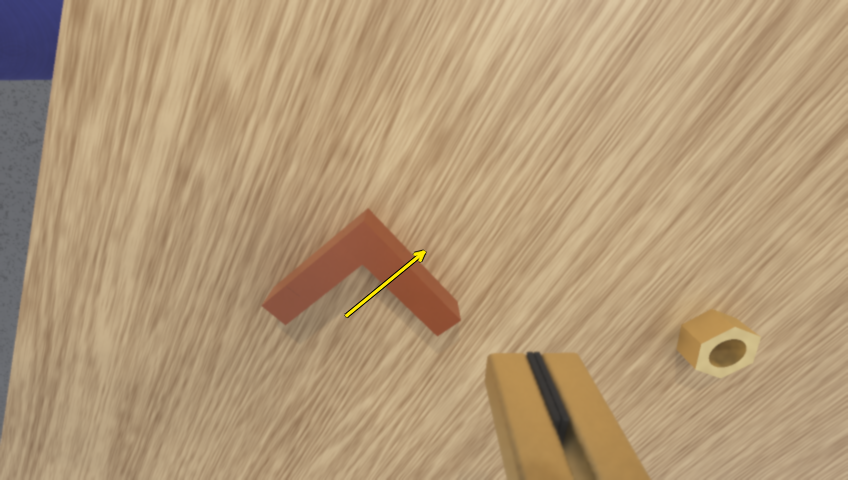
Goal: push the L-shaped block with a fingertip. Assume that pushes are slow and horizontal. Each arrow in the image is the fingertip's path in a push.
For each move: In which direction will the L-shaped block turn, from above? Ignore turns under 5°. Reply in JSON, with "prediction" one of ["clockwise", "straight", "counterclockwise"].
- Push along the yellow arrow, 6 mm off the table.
{"prediction": "counterclockwise"}
